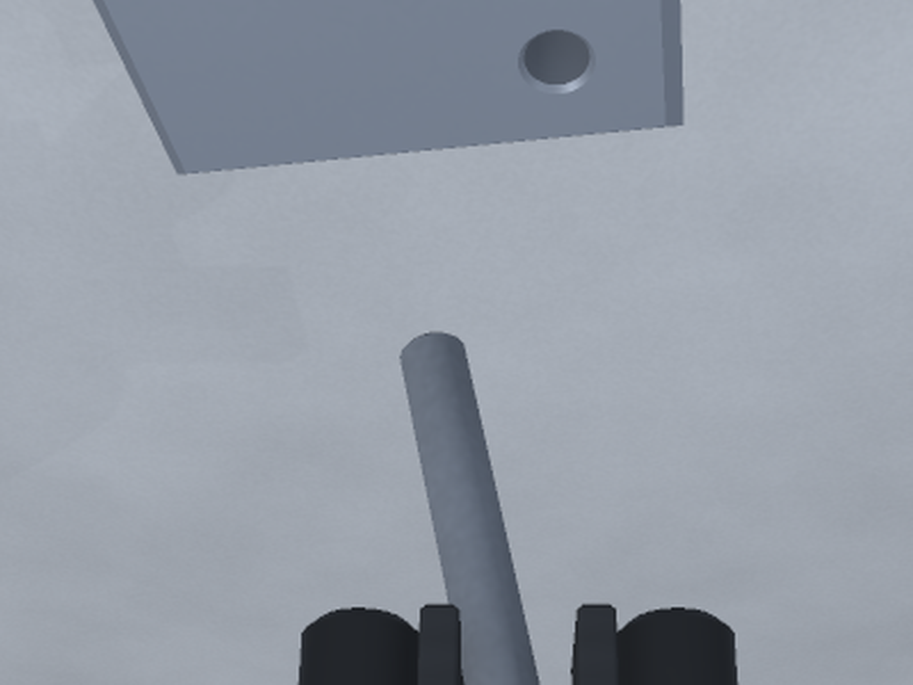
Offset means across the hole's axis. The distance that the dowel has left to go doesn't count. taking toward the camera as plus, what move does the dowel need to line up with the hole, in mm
+5.1 mm

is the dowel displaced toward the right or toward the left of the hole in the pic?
toward the left

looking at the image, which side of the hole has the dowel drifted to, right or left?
left

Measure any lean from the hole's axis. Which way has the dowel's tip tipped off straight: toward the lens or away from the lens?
Toward the lens, by 2°.

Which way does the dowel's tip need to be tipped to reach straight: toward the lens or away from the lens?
Away from the lens, by 2°.

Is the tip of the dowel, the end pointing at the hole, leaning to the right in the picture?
No
